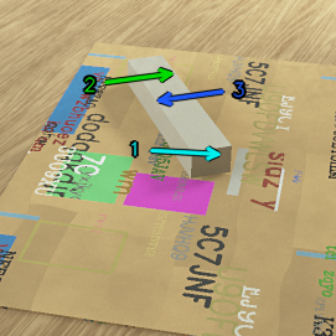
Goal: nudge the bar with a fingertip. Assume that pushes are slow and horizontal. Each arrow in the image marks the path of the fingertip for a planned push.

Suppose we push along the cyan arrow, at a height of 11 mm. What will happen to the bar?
It slides, and turns counterclockwise by about 15° (seen from above).

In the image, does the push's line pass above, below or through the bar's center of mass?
Below it

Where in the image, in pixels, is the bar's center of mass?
(175, 111)

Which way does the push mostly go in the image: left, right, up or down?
right

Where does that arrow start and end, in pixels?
From (152, 150) to (217, 154)
